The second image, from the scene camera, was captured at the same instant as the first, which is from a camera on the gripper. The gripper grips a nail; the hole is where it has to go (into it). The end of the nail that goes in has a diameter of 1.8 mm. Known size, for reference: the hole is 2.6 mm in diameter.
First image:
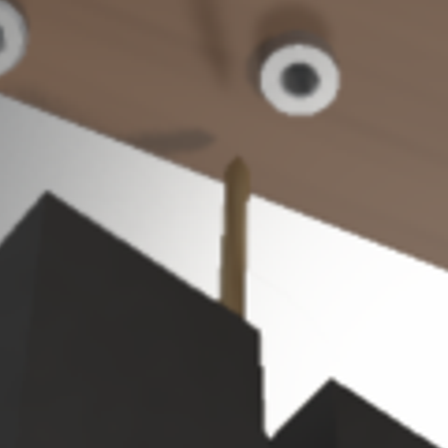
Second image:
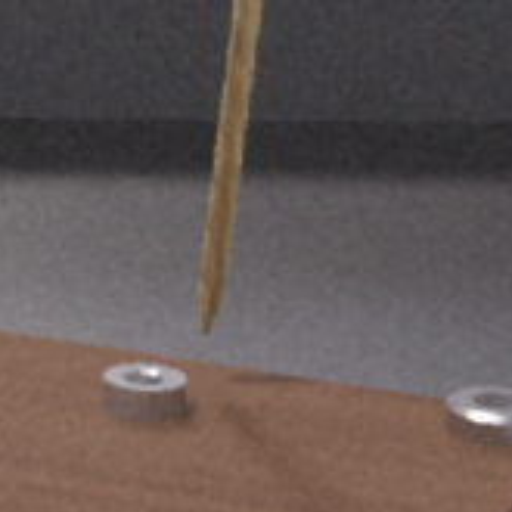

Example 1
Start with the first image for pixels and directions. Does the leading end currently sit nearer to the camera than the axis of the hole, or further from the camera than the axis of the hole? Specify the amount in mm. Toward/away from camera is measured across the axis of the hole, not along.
5.4 mm further
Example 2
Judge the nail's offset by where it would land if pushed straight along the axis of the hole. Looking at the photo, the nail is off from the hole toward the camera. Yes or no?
No
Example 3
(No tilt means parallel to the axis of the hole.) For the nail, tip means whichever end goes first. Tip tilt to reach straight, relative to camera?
7° toward the camera.
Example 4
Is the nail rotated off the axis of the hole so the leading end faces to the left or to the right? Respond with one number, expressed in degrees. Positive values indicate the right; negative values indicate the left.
1
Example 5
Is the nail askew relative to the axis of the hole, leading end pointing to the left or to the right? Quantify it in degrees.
1° right
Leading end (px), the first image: [238, 156]
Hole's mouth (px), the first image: [299, 80]
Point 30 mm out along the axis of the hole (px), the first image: [323, 346]
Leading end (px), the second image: [205, 334]
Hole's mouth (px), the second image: [145, 377]
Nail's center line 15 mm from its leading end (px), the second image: [231, 131]
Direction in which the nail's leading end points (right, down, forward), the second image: [-0.04, 0.84, 0.55]
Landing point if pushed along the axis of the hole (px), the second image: [204, 352]
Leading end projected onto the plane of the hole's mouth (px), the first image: [237, 146]
